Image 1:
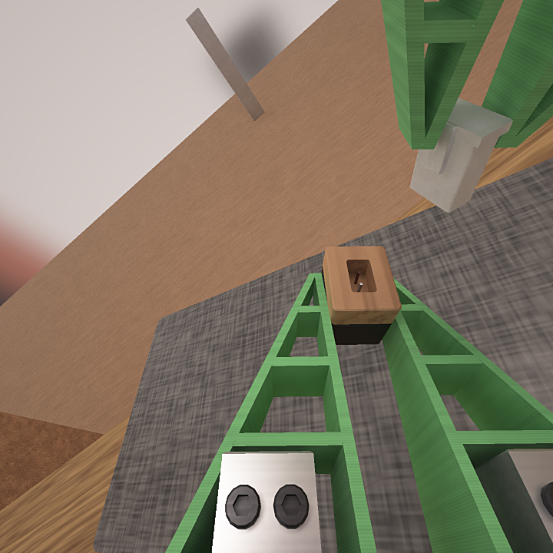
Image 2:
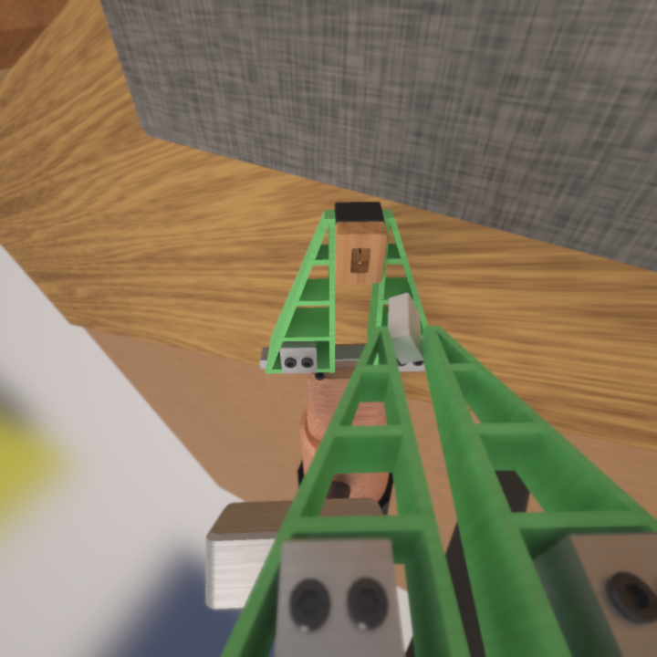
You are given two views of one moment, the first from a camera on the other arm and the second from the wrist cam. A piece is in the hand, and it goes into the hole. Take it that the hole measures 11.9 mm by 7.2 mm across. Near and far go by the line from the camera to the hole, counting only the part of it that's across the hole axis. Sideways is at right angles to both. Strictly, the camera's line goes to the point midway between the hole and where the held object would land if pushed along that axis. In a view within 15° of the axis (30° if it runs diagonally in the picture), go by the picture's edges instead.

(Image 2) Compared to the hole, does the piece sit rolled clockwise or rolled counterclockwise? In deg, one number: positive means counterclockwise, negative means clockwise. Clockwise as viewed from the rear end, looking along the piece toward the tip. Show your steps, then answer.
Across its tip, its midline runs from [394, 309] to [414, 303]
Matched to the hole, that would run from [394, 305] to [415, 307]
So it's rolled about 29° counterclockwise
=> 29

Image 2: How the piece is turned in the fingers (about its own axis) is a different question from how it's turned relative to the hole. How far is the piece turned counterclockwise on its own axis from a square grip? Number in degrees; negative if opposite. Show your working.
Across its tip, its midline runs from [394, 309] to [414, 303]
Square in the fingers, that would run from [394, 305] to [415, 307]
So it's rolled about 30° counterclockwise
=> 30

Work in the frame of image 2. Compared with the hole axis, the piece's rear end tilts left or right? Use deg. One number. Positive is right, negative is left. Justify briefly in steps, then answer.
Tip at [404, 306]
10 mm back along its center line: [404, 329]
If it were straight, that would be at [409, 329]
The difference has a component of 4.9 px left
At about 3.32 px/mm, that's 4.9 / 3.32 = 1.5 mm
Its rear end leans asin(1.5 / 10) = 9° that way, so its tip points right
=> -9

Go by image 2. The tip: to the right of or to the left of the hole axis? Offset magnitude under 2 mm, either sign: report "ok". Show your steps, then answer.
Tip at [404, 306], hole at [360, 261]
Gap along the axis ≈ 27.0 mm
Pushed straight in, it lands at [393, 255]
Its miss has a component of 33.4 px right
Scale that way ≈ 2.68 px/mm
Offset = 33.4 / 2.68 = 12.5 mm
=> right
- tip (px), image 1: [438, 193]
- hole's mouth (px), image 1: [361, 275]
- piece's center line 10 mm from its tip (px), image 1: [452, 154]
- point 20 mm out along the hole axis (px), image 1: [378, 225]
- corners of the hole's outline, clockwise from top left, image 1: [345, 259], [369, 259], [377, 292], [351, 292]
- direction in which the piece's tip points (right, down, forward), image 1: [0.16, 0.57, 0.81]
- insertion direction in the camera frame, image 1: [0.02, 0.59, 0.80]
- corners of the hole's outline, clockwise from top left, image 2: [351, 248], [371, 247], [368, 273], [350, 273]
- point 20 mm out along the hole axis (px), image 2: [364, 297]
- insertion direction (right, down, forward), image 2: [-0.02, -0.75, 0.66]
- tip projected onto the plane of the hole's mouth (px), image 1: [400, 267]
